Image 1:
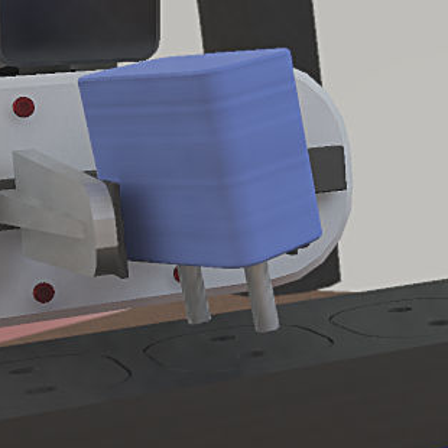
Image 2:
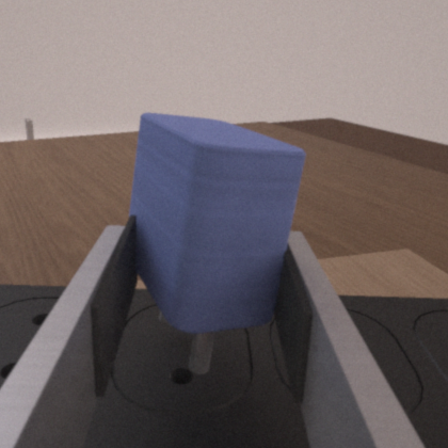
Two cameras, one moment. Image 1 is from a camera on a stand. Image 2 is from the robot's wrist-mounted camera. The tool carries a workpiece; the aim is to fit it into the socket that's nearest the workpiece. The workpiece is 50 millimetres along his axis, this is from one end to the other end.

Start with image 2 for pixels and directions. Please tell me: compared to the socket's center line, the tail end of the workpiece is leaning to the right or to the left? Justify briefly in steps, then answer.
Bottom at [182, 343]
50 mm back along its center line: [214, 130]
If it were straight, that would be at [185, 131]
The difference has a component of 30.0 px to the right
At about 4.94 px/mm, that's 30.0 / 4.94 = 6.1 mm
Its tail end leans asin(6.1 / 50) = 7° that way, so its bottom points to the left
=> Right

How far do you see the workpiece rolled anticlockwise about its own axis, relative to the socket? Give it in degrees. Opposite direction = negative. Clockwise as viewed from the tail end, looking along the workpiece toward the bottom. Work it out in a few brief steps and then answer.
Across its bottom, its midline runs from [173, 344] to [190, 342]
Matched to the socket, that would run from [173, 342] to [190, 344]
So it's rolled about 25° anticlockwise
=> 25

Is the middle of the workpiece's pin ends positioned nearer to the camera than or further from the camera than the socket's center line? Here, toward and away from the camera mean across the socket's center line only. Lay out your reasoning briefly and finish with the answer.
Image 2: bottom at [182, 343], socket at [183, 347]
Image 1: bottom at [233, 326], socket at [237, 346]
Let g be the gap along the axis, d the offset away from image 2's camera, and s the offset to the right in image 2
s ≈ -0.5 mm
In image 2 it looks 1.0 mm out along the axis: 0.79 g + 0.61 d = 1.0
In image 1 it looks 3.8 mm out along the axis: 0.98 g - 0.19 d - 0.06 s = 3.8
Solving: g = 3.3 mm, d = -2.7 mm
=> Nearer

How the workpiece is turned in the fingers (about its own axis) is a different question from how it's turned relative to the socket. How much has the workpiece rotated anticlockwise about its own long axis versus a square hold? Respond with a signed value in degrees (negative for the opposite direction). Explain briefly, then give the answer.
Across its bottom, its midline runs from [173, 344] to [190, 342]
Square in the fingers, that would run from [173, 342] to [190, 344]
So it's rolled about 25° anticlockwise
=> 25

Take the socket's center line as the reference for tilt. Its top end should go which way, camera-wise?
Toward the camera.
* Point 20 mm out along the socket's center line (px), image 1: [227, 240]
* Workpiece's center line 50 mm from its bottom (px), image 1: [181, 64]
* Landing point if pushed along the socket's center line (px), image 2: [181, 355]
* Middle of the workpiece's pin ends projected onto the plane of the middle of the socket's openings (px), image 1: [234, 343]
